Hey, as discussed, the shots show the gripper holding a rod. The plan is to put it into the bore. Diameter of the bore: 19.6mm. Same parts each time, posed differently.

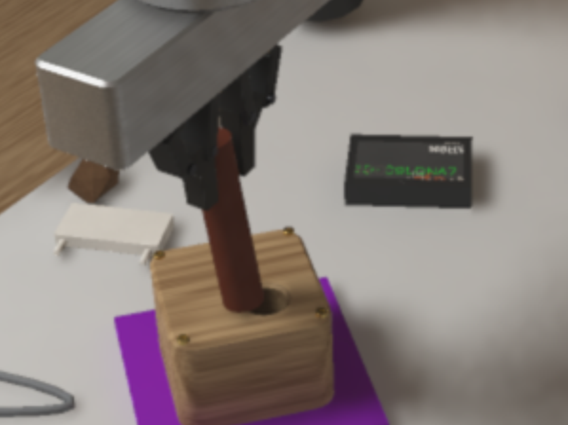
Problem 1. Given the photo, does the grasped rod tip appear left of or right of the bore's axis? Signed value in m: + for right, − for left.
-0.0098
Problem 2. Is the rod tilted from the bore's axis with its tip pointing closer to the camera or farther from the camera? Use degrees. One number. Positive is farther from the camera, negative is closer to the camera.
-3.7

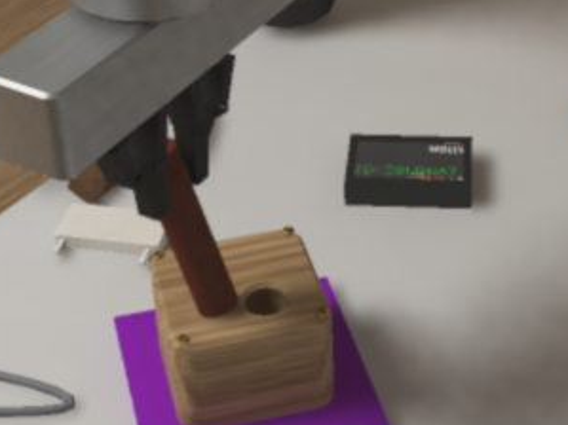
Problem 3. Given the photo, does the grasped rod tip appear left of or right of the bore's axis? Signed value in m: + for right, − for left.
-0.0213
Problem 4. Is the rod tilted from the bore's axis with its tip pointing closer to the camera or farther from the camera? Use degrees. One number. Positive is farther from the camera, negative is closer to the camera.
-4.1

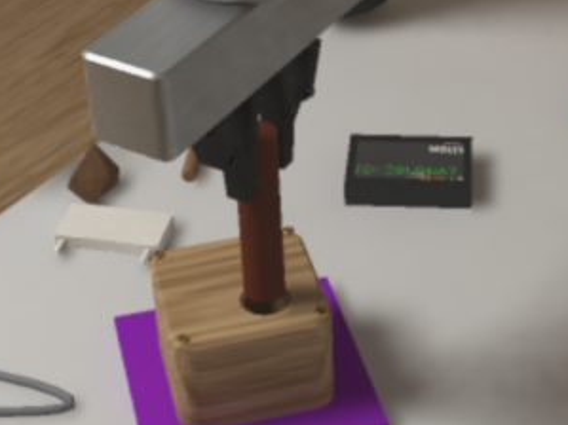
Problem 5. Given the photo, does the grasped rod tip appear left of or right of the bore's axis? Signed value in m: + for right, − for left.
0.0000
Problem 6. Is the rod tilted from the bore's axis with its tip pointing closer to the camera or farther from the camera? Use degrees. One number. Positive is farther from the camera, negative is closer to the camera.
0.0

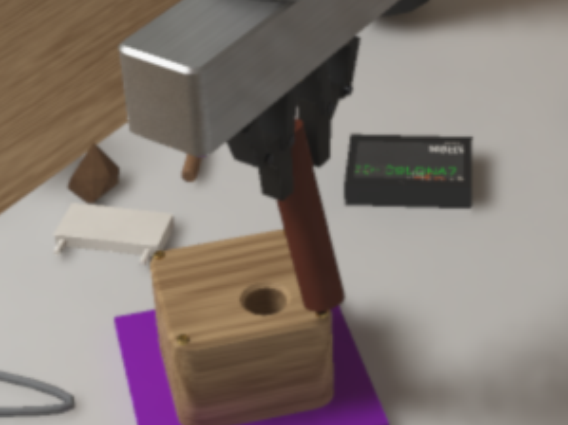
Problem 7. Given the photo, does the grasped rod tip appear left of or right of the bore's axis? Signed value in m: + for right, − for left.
0.0262
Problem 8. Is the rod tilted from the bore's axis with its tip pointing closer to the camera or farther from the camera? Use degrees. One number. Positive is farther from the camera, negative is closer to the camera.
-11.1

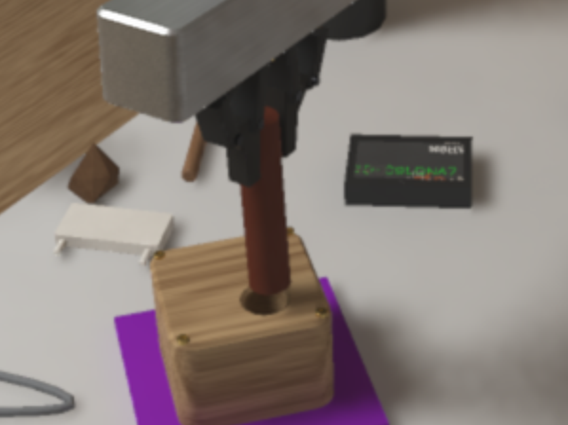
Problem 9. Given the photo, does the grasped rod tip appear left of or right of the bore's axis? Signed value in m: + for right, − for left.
0.0026
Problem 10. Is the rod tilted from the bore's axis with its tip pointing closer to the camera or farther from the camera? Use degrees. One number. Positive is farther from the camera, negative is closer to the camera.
-4.2

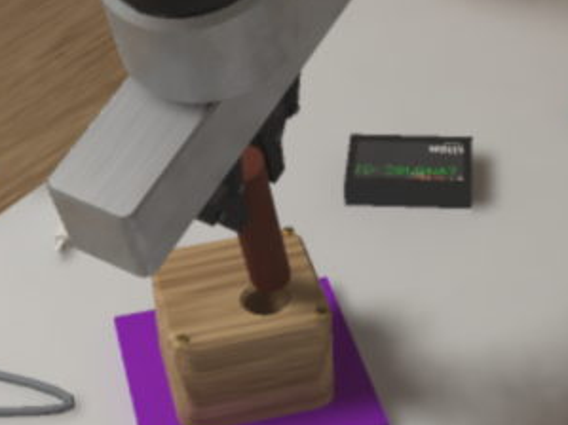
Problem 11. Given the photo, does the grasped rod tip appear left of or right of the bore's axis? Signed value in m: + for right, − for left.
0.0029
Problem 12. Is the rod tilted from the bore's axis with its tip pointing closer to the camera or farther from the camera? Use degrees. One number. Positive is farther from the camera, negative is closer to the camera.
17.7

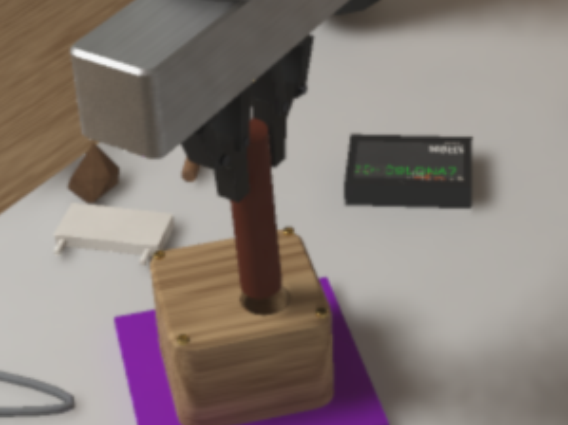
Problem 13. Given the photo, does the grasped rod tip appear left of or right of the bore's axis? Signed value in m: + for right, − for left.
-0.0014
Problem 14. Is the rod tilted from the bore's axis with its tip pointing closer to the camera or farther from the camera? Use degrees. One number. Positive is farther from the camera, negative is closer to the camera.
2.1

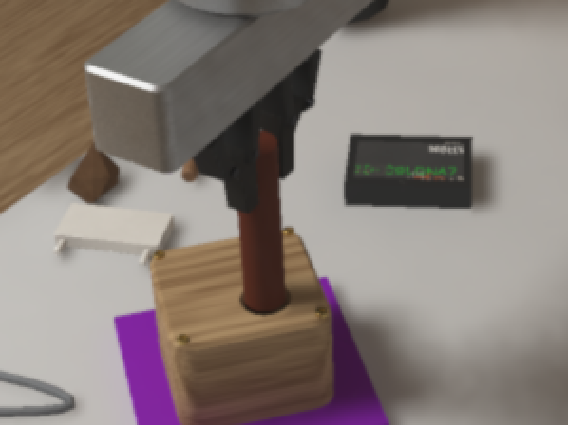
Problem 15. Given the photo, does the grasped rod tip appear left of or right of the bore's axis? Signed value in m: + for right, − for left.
-0.0001
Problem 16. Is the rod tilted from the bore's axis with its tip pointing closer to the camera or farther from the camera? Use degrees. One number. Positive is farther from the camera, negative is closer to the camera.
-0.1
